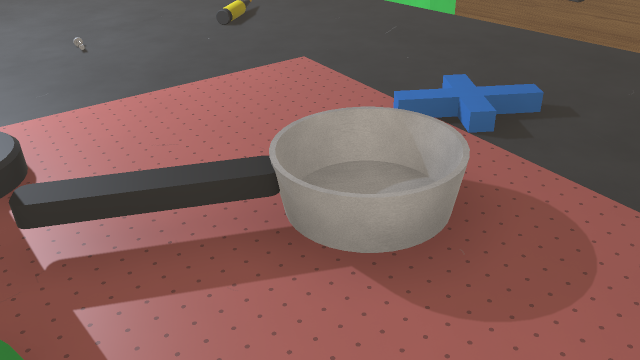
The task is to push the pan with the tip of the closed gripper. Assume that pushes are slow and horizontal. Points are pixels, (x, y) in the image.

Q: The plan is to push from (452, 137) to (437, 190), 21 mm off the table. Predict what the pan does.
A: It slides, and turns clockwise by about 35° (seen from above).
